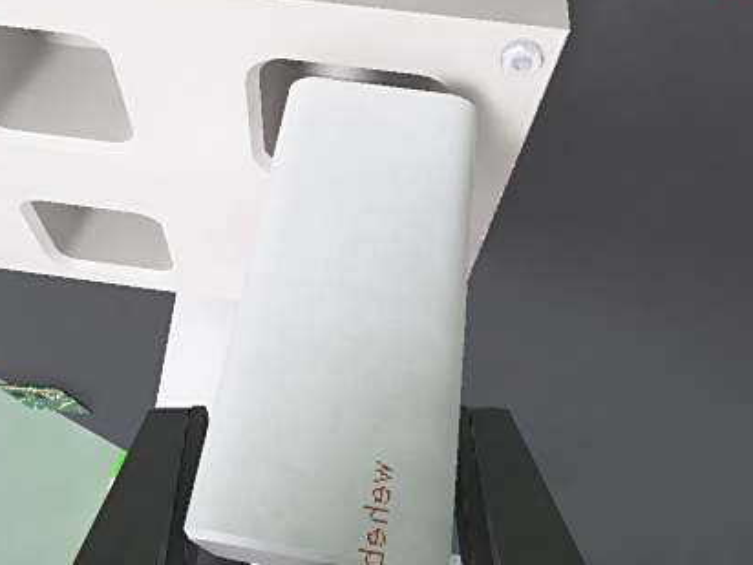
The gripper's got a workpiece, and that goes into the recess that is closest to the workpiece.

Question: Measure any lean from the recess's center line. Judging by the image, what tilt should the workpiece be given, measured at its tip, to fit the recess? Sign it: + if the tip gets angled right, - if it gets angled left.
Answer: -2°

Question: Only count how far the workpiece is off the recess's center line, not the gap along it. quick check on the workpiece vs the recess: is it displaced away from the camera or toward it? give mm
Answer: toward the camera, 4 mm

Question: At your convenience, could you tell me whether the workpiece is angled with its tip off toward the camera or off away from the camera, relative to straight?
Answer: Toward

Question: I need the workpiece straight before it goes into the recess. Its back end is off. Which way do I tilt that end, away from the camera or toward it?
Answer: Toward the camera.

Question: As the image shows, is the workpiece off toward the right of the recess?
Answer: Yes
